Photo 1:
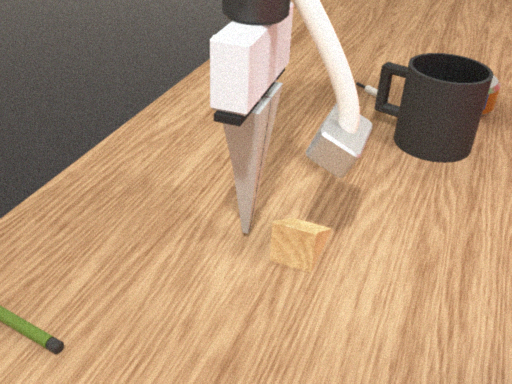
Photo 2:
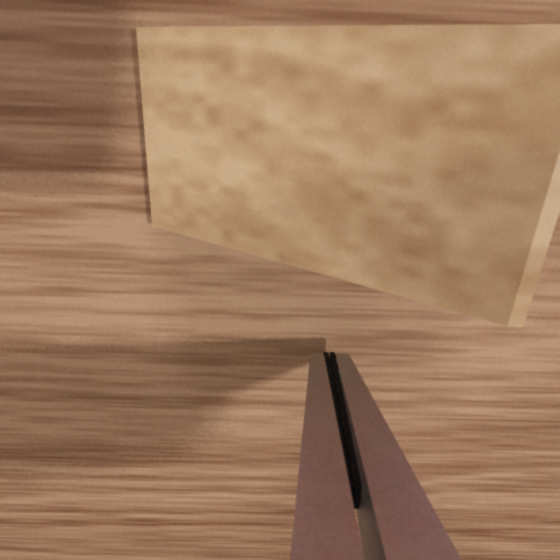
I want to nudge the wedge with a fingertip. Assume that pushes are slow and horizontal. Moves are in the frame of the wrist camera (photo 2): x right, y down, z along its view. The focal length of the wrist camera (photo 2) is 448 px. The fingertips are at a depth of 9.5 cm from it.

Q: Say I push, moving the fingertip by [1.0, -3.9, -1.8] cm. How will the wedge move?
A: It slides, and turns counterclockwise by about 20° (seen from above).
